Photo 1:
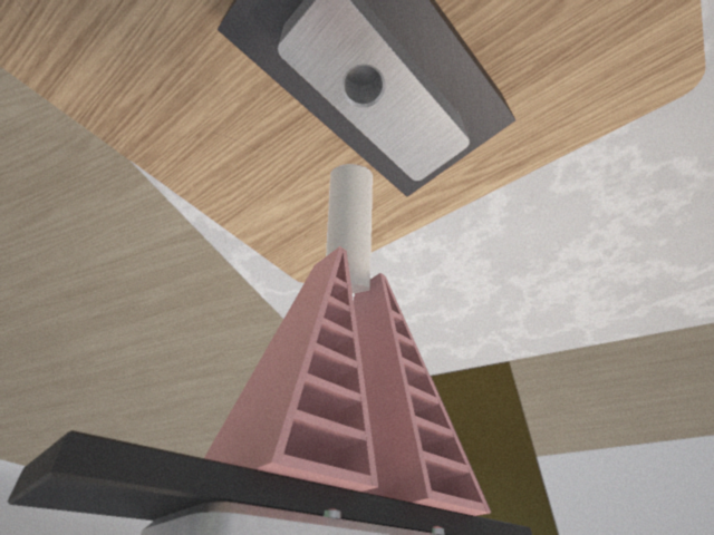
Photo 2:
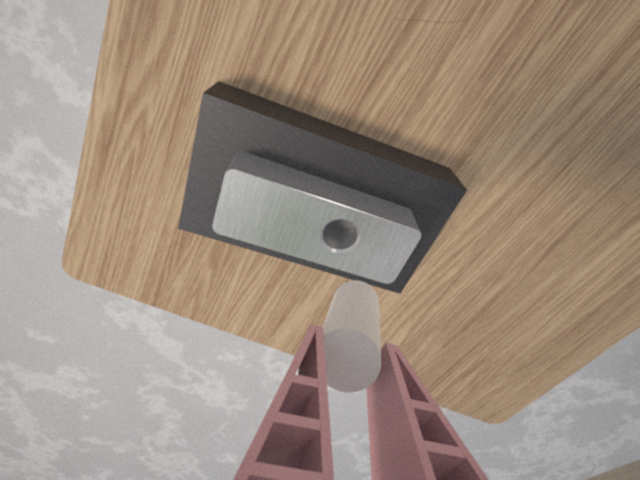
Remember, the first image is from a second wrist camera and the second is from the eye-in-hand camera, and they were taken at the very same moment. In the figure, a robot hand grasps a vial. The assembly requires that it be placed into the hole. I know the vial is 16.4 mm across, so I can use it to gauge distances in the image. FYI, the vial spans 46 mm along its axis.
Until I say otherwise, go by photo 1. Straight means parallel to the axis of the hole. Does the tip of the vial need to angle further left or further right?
Further left

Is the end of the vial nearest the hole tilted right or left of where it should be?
right

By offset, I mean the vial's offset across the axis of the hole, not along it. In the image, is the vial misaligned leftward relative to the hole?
Yes

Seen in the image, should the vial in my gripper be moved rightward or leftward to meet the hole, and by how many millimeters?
Rightward, 6 mm

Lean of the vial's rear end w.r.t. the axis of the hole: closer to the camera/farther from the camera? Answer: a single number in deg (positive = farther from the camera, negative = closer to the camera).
26

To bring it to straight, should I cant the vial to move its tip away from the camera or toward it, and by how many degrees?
Tip away from the camera, 26°

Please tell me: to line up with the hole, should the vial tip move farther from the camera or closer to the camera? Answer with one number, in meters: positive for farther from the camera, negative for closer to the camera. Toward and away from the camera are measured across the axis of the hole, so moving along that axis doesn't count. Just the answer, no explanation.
-0.006

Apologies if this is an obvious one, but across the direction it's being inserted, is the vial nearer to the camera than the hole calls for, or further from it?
further

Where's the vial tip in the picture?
[351, 173]

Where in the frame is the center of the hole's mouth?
[363, 86]

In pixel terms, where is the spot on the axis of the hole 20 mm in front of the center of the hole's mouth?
[364, 108]

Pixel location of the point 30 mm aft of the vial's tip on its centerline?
[348, 246]

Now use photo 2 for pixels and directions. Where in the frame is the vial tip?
[355, 301]

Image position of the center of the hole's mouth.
[340, 236]

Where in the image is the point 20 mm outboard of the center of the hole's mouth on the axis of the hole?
[342, 259]

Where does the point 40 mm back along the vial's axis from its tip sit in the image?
[348, 350]

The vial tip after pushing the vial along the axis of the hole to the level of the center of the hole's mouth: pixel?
[346, 221]

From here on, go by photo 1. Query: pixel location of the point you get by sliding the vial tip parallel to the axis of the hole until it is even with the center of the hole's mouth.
[350, 100]
